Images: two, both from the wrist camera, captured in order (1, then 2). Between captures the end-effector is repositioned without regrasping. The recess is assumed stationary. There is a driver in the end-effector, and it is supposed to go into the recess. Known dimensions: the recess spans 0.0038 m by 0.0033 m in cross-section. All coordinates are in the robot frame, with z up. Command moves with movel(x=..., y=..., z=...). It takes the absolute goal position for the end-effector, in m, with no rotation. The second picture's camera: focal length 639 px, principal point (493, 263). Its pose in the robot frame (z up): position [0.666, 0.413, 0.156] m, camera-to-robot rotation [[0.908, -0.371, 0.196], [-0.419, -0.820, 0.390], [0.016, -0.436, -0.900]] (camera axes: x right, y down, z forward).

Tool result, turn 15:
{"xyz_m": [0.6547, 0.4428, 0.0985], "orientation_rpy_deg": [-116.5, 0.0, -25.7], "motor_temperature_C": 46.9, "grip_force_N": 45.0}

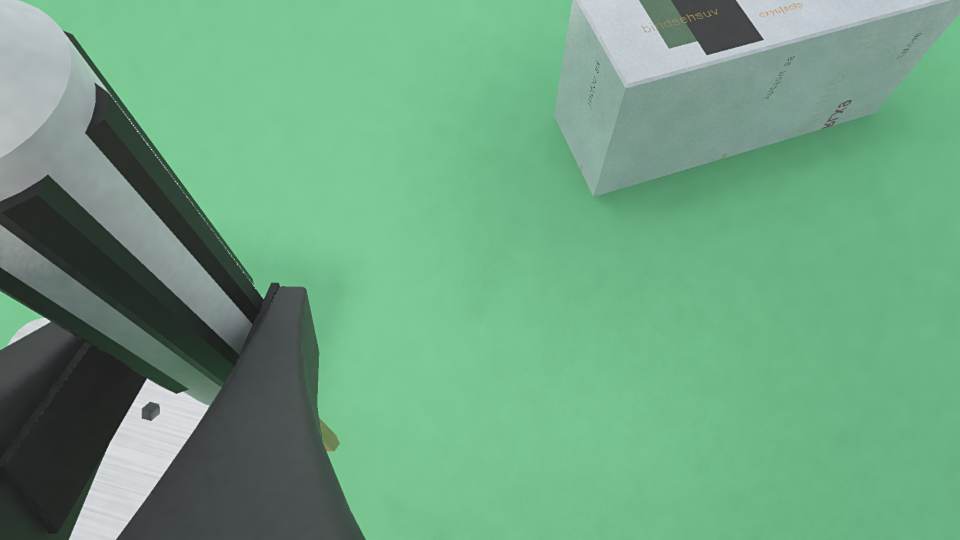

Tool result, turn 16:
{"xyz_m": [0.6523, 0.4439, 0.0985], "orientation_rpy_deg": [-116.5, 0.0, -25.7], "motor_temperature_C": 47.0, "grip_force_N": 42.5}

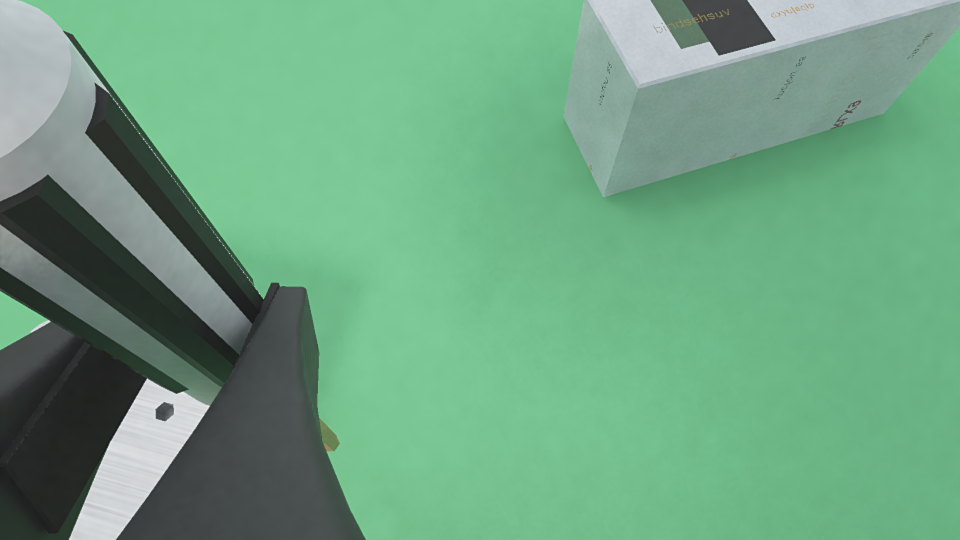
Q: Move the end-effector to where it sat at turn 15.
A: movel(x=0.6547, y=0.4428, z=0.0985)
